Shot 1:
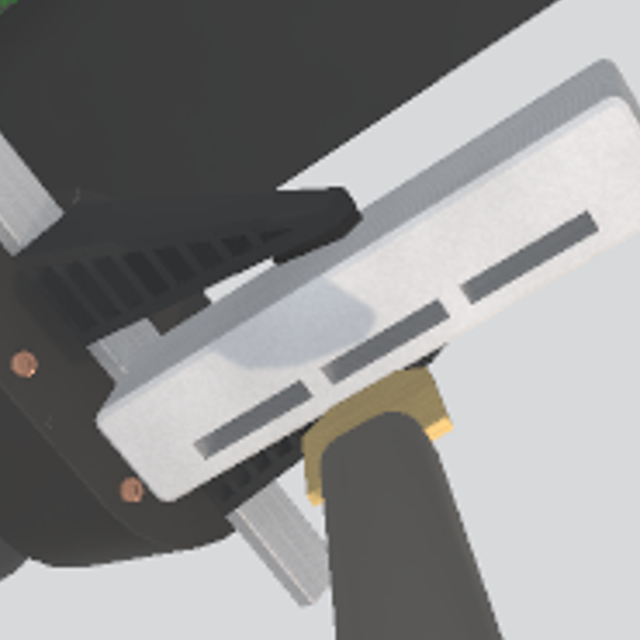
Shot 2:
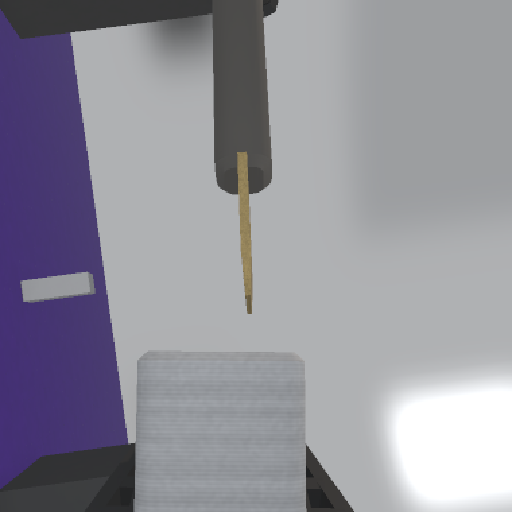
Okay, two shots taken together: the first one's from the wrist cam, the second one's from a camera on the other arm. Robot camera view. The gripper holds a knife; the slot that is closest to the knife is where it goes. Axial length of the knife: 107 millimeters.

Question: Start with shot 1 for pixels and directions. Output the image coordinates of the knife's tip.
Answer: (364, 391)
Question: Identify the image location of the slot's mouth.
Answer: (384, 342)
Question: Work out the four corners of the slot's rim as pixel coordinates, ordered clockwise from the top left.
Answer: (319, 367), (437, 298), (450, 317), (332, 385)
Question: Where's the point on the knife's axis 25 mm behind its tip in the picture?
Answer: (376, 447)
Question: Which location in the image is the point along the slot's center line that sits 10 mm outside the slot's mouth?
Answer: (377, 369)
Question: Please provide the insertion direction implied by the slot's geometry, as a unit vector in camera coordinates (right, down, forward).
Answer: [0.08, -0.47, 0.88]
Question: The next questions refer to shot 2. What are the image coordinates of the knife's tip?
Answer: (248, 305)
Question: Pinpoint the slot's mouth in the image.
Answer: (241, 362)
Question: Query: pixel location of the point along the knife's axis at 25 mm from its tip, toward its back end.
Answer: (244, 202)
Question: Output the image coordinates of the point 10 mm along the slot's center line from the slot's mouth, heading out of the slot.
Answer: (241, 316)
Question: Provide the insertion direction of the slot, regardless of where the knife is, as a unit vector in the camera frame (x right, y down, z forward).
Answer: [-0.01, 0.99, -0.10]
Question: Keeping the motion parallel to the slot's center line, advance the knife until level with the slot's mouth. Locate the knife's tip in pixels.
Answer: (248, 362)
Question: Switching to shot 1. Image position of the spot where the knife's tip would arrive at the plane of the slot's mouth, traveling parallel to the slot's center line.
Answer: (372, 359)
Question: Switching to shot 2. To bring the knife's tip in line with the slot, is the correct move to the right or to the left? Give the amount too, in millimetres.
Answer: left, 1.5 mm
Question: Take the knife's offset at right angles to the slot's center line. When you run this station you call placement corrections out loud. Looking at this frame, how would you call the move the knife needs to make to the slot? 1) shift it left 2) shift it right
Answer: 1
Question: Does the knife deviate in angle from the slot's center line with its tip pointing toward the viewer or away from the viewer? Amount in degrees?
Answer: toward, 13°
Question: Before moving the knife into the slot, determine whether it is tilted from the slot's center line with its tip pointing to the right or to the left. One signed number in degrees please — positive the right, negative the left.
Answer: 2
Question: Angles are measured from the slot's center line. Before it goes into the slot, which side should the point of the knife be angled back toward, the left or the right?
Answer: It should be angled back toward the left.
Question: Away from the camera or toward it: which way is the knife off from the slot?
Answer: toward
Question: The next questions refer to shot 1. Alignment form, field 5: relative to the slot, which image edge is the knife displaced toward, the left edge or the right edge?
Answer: Left edge
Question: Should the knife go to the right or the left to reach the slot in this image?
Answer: The right
